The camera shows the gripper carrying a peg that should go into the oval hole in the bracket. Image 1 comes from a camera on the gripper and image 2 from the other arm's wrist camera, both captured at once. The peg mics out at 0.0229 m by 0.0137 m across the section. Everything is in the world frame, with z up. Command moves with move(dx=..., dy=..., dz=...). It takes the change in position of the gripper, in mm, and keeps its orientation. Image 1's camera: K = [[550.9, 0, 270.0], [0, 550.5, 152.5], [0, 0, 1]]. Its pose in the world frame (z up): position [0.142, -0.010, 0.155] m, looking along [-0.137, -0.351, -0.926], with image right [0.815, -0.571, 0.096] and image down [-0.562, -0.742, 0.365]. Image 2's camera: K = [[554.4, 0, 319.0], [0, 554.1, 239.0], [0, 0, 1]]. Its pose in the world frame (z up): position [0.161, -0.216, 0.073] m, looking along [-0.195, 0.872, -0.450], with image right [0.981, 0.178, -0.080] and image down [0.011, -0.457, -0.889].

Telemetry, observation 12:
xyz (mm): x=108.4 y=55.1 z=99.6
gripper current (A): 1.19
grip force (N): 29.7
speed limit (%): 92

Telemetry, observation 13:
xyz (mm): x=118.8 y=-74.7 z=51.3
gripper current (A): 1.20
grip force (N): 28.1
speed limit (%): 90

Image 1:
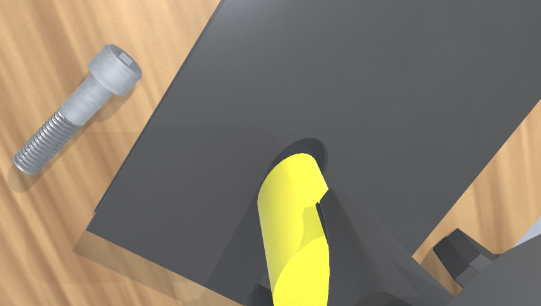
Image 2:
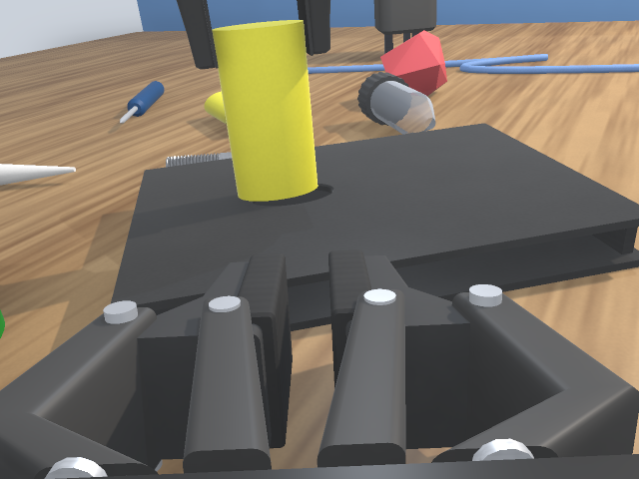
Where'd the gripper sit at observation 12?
x=108.4 y=55.1 z=99.6
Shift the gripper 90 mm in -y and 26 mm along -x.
move(dx=-26.0, dy=-90.0, dz=0.0)
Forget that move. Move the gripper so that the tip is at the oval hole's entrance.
move(dx=3.6, dy=1.2, dz=-1.6)
